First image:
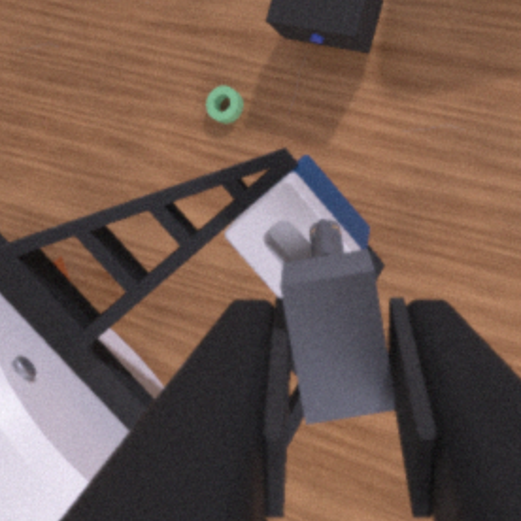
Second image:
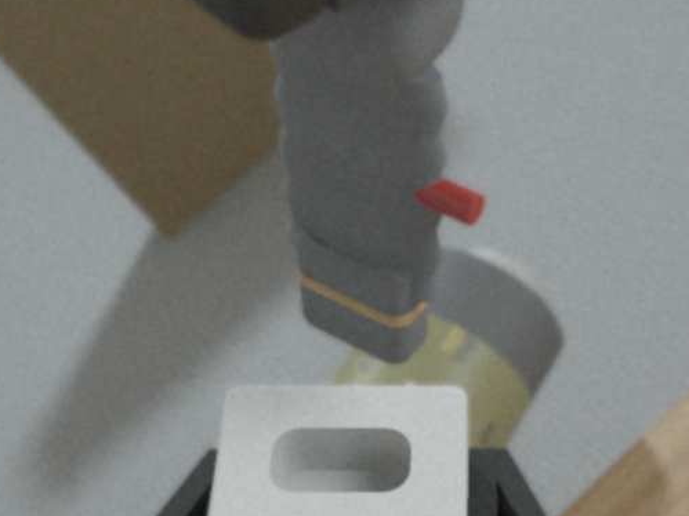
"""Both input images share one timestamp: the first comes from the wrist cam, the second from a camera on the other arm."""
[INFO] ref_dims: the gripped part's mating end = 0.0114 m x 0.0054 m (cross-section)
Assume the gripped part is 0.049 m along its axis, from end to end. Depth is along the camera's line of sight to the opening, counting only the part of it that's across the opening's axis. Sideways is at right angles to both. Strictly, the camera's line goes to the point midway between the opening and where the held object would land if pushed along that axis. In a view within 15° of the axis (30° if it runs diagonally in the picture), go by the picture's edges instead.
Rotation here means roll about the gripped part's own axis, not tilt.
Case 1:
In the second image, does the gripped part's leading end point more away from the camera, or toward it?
Away
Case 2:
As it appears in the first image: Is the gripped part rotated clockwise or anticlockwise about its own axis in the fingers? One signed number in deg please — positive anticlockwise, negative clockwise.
+10
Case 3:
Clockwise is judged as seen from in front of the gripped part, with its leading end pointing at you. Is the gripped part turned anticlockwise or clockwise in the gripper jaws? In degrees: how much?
Clockwise, 10°
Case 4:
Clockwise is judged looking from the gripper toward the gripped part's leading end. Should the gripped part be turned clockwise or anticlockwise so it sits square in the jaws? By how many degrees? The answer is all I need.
Clockwise, 10°
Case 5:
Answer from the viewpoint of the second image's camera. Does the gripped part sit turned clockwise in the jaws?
No
